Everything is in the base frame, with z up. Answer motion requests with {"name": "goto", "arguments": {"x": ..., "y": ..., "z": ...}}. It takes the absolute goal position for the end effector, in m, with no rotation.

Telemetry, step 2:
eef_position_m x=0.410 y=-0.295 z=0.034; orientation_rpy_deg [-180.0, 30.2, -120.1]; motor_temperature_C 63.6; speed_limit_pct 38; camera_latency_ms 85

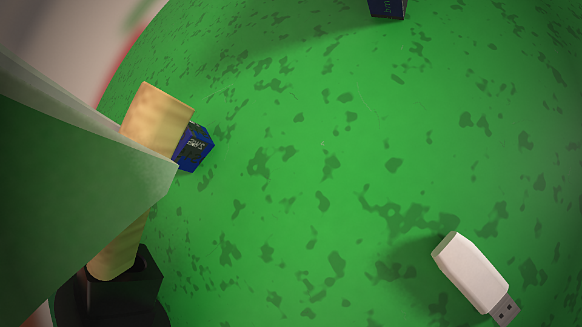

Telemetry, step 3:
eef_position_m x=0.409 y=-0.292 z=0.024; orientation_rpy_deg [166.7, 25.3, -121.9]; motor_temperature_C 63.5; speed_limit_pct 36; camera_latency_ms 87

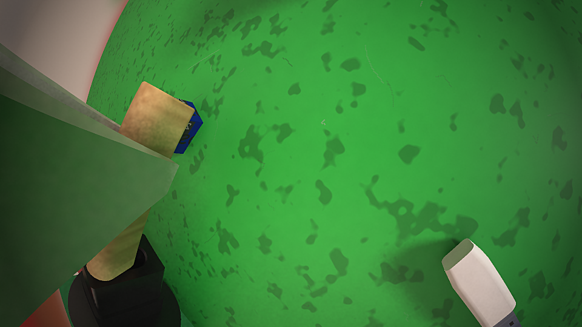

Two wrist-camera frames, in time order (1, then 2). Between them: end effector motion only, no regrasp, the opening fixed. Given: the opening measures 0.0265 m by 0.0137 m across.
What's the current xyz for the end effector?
x=0.409 y=-0.292 z=0.024

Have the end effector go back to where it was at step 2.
{"name": "goto", "arguments": {"x": 0.410, "y": -0.295, "z": 0.034}}
